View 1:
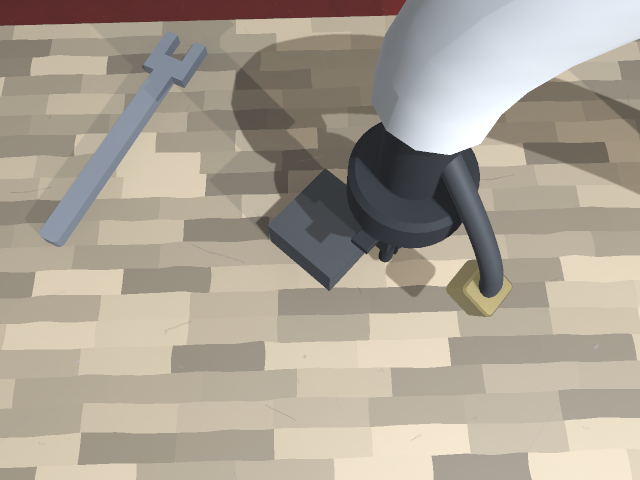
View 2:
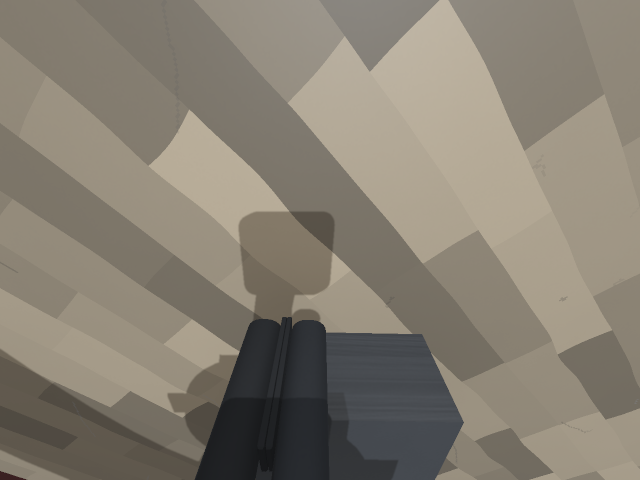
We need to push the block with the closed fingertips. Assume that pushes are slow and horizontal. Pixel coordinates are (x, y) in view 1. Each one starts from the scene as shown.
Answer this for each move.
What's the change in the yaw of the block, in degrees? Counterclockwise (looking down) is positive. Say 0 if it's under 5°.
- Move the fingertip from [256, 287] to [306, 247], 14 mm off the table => 0
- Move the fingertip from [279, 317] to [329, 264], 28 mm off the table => 18
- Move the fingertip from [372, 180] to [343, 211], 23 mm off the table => 0
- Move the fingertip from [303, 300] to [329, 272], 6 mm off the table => 18
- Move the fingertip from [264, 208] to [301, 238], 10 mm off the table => 12
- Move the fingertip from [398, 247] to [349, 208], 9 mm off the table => 33
